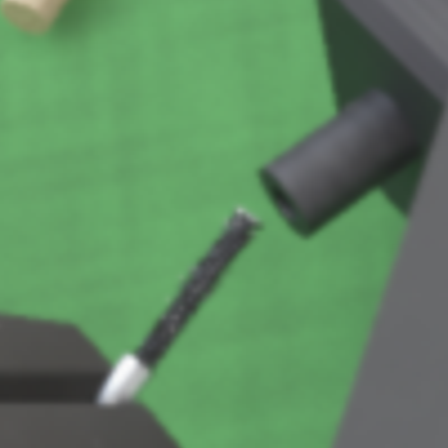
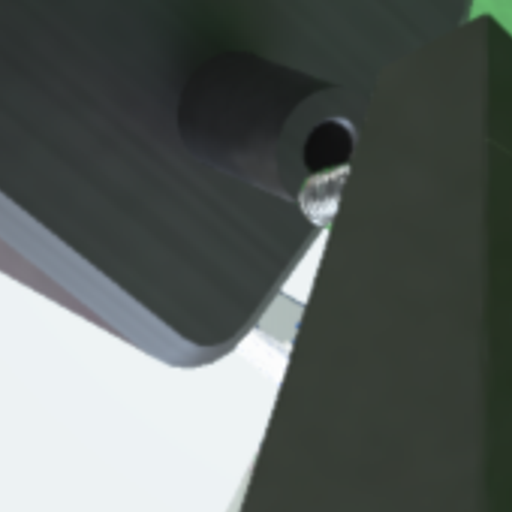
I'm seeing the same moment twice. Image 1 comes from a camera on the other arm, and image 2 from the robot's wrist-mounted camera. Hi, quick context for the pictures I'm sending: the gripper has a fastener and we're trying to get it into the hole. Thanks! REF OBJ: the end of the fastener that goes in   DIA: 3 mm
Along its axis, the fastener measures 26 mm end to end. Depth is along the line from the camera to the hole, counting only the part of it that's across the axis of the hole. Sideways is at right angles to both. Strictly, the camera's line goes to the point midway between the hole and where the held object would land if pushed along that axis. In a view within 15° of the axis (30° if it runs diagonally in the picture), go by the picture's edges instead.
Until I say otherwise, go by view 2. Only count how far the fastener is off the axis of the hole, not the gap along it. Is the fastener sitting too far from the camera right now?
No
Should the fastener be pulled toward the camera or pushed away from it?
pushed
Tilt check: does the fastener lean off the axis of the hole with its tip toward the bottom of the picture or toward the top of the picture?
down
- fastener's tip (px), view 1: (250, 215)
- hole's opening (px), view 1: (284, 203)
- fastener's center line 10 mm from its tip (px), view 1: (172, 321)
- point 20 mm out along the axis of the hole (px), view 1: (76, 353)
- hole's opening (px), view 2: (330, 149)
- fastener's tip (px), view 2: (321, 199)
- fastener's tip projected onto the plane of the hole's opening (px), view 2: (289, 185)
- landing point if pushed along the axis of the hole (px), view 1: (285, 190)
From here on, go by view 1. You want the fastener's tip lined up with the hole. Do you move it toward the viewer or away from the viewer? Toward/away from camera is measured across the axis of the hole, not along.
away
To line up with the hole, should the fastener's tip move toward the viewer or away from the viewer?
away
